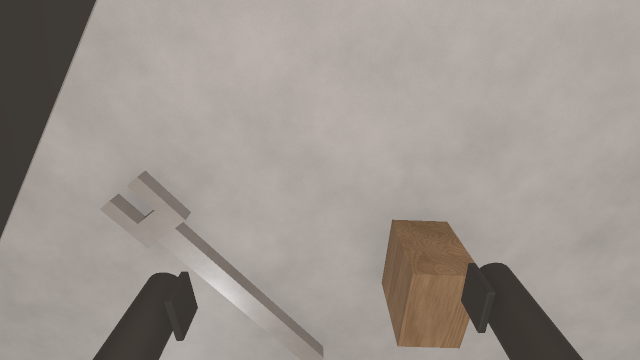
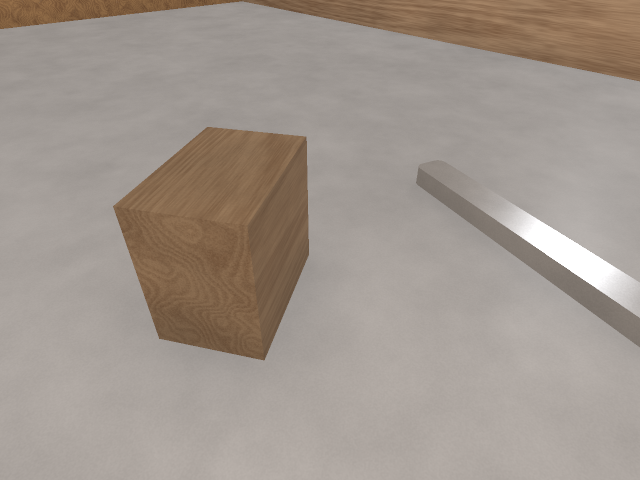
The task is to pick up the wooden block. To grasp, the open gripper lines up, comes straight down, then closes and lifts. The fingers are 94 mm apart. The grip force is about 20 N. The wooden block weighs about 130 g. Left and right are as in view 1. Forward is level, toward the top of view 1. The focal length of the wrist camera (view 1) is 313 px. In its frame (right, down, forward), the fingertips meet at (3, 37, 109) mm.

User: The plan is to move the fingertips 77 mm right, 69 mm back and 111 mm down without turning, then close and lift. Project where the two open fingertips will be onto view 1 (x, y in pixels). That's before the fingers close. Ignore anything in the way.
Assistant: (362, 249) and (485, 246)

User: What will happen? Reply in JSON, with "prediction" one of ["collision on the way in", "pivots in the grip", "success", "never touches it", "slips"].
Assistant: {"prediction": "success"}

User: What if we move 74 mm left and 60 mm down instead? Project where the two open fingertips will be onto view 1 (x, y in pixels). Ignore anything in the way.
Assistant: (93, 204) and (272, 198)

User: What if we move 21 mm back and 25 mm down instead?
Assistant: (221, 283) and (430, 277)

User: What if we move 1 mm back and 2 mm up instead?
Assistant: (192, 295) and (465, 287)

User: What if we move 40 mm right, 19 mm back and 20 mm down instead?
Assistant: (309, 288) and (528, 281)

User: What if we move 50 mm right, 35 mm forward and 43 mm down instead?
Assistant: (333, 153) and (555, 145)

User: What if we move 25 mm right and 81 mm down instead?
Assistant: (286, 186) and (448, 181)
